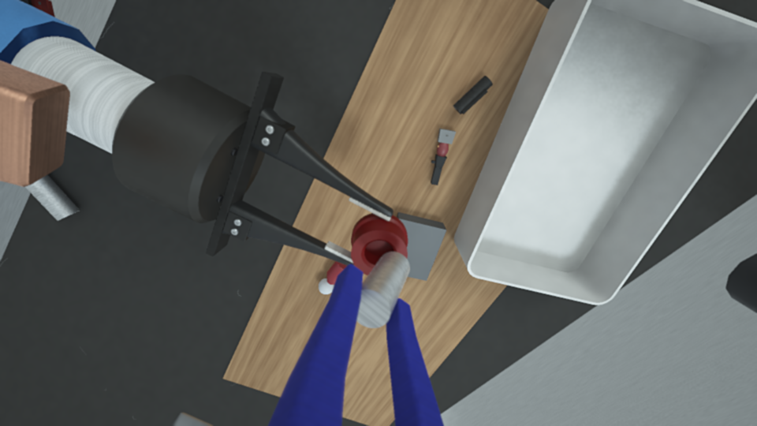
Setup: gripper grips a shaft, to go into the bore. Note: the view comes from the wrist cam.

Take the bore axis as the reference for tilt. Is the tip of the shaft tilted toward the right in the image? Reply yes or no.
yes

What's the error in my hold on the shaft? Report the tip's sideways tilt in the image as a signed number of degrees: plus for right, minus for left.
15°

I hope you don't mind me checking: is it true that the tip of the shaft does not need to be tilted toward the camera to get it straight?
No

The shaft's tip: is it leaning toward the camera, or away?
away

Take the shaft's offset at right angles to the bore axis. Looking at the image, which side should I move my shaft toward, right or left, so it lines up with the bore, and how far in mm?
Left, 9.2 mm
